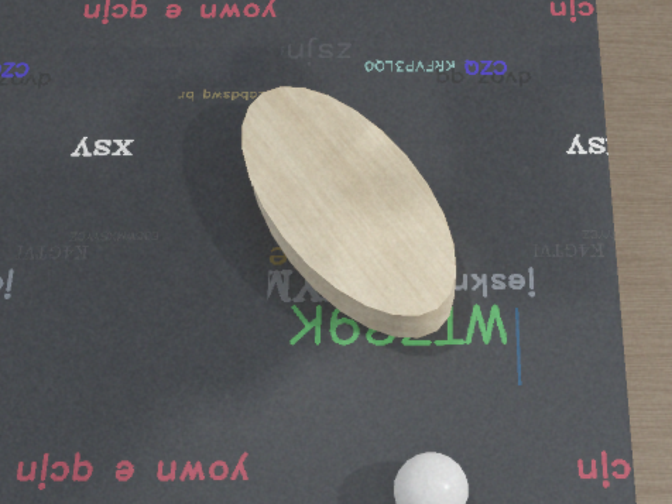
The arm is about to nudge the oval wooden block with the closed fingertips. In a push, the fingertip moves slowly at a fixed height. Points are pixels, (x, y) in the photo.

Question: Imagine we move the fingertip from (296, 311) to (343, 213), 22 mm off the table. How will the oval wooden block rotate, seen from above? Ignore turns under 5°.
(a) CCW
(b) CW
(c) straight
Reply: c
